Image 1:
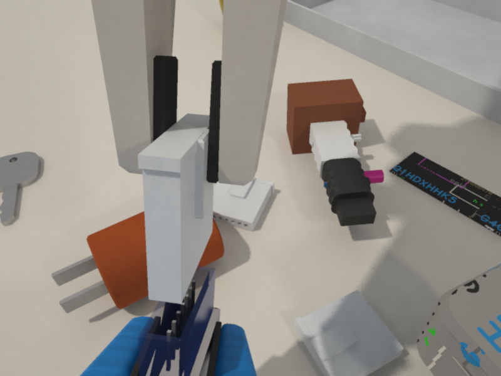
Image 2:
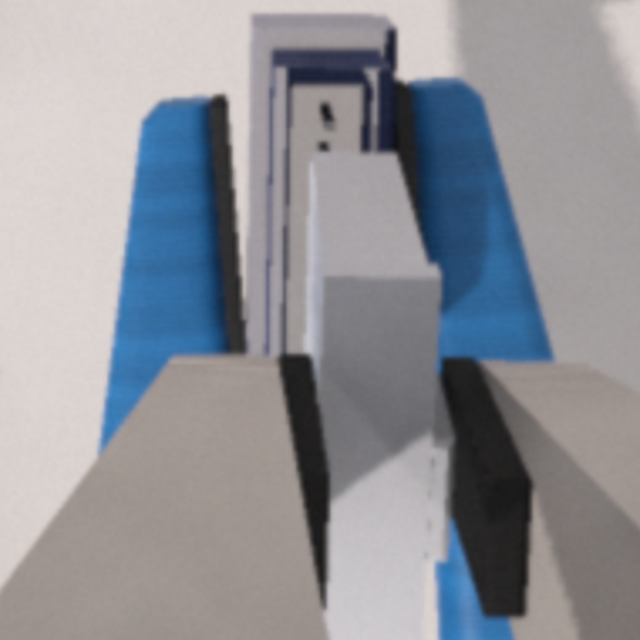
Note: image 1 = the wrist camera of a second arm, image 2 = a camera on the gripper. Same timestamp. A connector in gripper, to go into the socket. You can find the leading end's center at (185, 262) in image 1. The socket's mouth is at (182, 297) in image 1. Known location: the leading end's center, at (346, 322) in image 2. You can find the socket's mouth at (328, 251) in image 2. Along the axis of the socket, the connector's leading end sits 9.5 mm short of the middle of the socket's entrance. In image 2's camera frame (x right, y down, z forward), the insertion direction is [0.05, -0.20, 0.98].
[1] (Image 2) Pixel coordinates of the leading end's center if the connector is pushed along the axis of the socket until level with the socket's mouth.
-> (338, 285)
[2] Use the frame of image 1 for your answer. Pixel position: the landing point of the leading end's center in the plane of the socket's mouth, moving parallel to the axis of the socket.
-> (183, 304)
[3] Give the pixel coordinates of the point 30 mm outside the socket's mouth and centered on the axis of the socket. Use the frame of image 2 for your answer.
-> (356, 379)
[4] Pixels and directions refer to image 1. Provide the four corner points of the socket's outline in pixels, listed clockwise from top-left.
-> (185, 266), (209, 270), (179, 337), (147, 333)
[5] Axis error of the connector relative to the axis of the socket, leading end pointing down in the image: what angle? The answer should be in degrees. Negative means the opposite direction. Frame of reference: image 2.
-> -5.9
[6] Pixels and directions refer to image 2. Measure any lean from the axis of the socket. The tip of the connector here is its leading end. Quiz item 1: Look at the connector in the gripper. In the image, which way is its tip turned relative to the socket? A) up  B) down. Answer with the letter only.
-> A
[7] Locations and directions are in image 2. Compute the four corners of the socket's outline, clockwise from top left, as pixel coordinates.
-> (291, 85), (373, 86), (363, 412), (284, 411)
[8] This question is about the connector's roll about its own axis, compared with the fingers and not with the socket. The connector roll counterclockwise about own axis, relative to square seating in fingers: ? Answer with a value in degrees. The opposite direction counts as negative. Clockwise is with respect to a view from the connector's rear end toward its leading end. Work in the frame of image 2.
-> 0.0
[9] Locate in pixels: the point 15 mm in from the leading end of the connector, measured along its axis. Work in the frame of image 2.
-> (360, 417)
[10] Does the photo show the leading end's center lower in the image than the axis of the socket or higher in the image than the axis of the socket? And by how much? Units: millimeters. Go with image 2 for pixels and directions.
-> 3 mm lower
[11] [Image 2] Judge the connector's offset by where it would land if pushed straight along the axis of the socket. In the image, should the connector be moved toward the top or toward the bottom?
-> Top
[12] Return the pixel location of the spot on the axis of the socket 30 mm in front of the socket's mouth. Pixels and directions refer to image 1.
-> (187, 154)
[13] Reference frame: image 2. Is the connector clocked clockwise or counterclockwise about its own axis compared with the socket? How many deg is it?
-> 0.0°
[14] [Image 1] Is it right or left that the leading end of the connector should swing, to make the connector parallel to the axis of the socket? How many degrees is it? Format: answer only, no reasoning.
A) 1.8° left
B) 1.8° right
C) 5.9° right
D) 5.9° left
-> A
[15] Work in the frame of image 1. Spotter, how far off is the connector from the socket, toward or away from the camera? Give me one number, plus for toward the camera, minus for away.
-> +3 mm
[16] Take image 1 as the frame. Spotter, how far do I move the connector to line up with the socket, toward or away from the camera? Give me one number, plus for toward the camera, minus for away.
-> -3 mm
